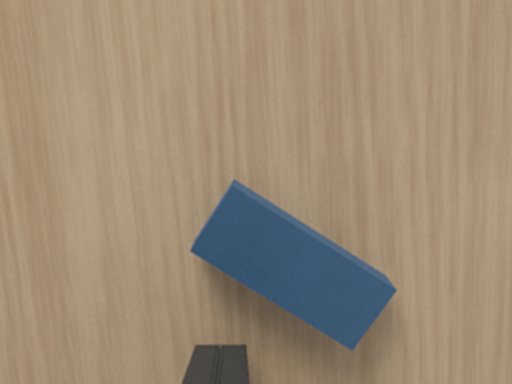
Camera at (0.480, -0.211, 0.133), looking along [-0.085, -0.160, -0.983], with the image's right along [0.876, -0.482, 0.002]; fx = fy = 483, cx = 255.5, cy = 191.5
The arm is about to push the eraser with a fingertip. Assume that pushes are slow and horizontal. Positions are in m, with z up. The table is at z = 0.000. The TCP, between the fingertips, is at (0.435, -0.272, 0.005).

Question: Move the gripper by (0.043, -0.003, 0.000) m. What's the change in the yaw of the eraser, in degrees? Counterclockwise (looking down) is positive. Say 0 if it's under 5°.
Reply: 29

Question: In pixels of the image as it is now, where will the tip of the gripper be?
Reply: (359, 307)

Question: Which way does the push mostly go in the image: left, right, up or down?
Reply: right

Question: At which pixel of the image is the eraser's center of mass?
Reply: (292, 263)
